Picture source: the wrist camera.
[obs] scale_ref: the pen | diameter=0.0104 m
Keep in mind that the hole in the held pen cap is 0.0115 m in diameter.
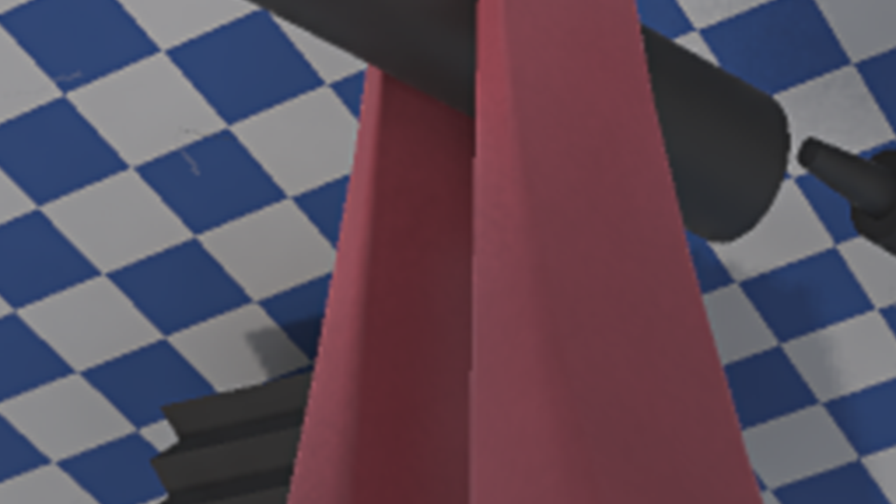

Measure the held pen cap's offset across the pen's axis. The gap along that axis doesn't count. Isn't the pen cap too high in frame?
No
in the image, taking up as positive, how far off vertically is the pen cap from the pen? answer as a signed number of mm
-4 mm
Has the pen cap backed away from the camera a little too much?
No
